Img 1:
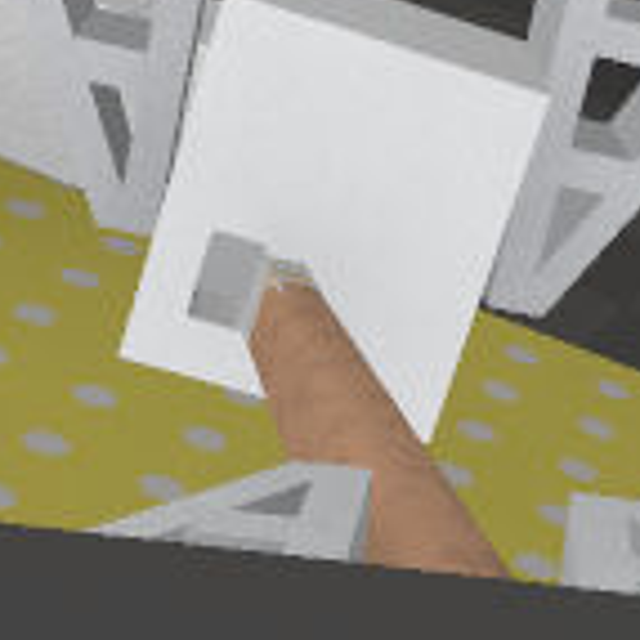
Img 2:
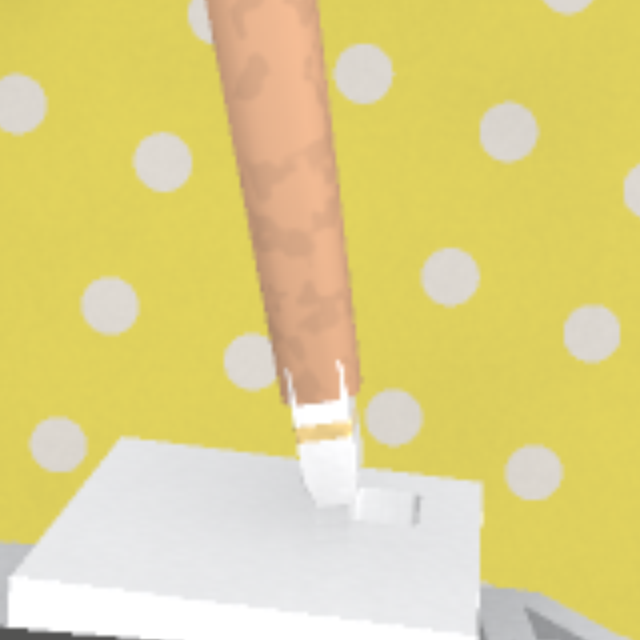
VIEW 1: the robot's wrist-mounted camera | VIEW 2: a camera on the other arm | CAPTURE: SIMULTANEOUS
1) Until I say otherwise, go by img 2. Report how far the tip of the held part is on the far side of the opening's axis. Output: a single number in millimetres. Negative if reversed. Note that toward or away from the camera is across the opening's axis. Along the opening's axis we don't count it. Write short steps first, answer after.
Img 2: tip at (338, 495), opening at (385, 506)
Img 1: tip at (268, 288), opening at (227, 281)
Let g be the gap along the axis, d the offset away from img 2's camera, and s the offset to the right in img 2
s ≈ -2.8 mm
In img 2 it looks 0.3 mm out along the axis: 0.96 g + 0.29 d = 0.3
In img 1 it looks -0.1 mm out along the axis: 0.34 g + 0.94 d - 0.06 s = -0.1
Solving: g = 0.4 mm, d = -0.4 mm
Final answer: -0.4

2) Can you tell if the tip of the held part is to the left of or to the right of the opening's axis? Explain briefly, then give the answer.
Tip at (338, 495), opening at (385, 506)
Gap along the axis ≈ 0.5 mm
Pushed straight in, it lands at (337, 502)
Its miss has a component of 48.1 px to the left
Scale that way ≈ 16.98 px/mm
Offset = 48.1 / 16.98 = 2.8 mm
Final answer: left

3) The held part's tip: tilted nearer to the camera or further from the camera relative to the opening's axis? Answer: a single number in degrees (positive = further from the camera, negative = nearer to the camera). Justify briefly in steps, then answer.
If it were straight, the held part would be seen about 73° from end-on
It's seen about 75° from end-on
Its back end leans 75 - 73 = 2° further from the camera, so its tip points nearer to the camera
Final answer: -2

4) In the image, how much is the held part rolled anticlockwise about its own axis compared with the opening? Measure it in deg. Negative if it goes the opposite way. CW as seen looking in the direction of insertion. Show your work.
Across its tip, its midline runs from (319, 497) to (357, 492)
Matched to the opening, that would run from (319, 497) to (357, 493)
So it's rolled about 1° anticlockwise
Final answer: 1

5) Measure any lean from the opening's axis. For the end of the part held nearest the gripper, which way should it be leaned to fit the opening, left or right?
right

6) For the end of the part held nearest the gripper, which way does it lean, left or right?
left
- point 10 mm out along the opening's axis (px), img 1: (217, 331)
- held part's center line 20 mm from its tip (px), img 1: (332, 416)
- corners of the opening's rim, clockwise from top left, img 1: (212, 228), (268, 245), (241, 332), (186, 316)
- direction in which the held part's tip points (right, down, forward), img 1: [-0.35, -0.44, 0.83]
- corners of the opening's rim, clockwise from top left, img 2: (355, 486), (421, 494), (416, 527), (347, 518)
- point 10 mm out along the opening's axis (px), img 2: (405, 341)
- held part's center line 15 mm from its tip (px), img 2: (299, 242)
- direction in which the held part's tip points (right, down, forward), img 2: [0.14, 0.96, 0.24]
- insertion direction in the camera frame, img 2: [-0.12, 0.96, 0.26]
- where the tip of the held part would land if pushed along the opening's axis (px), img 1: (268, 286)
